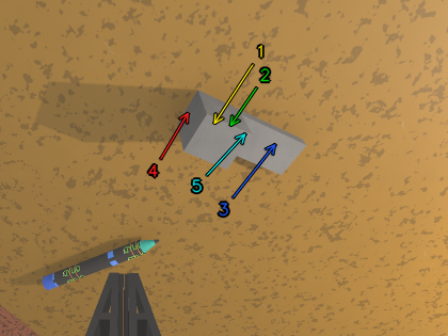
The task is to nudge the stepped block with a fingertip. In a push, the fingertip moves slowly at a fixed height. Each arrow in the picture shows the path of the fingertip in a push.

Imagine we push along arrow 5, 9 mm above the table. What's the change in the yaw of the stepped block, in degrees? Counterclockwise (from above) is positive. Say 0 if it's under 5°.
30
